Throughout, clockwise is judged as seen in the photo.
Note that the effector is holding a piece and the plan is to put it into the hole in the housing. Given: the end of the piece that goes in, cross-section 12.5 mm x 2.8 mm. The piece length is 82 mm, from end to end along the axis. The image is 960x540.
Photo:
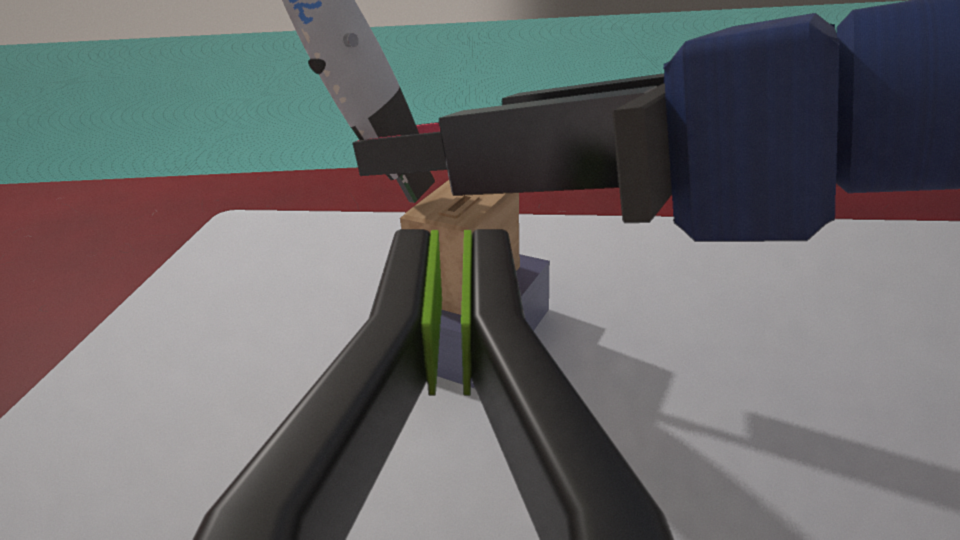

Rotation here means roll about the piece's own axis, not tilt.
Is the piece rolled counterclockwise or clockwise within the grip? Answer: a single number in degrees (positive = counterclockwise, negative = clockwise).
-16
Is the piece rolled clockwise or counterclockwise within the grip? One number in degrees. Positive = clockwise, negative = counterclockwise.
16
